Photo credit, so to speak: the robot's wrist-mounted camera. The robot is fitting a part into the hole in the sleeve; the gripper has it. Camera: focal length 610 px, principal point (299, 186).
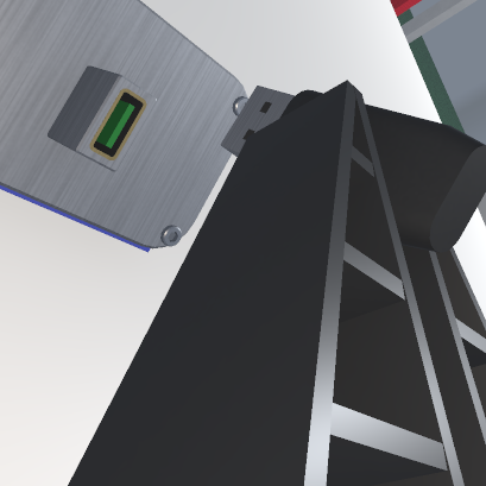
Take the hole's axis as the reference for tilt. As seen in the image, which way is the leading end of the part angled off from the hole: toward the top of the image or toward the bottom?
top
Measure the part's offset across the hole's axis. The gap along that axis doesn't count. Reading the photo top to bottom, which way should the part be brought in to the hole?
Toward the bottom
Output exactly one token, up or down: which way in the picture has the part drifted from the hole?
up
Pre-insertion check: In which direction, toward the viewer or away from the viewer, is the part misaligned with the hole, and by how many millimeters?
Away from the viewer, 5.8 mm
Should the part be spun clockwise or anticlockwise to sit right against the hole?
anticlockwise
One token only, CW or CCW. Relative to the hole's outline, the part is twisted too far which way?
CW
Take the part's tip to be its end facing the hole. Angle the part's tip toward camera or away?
toward
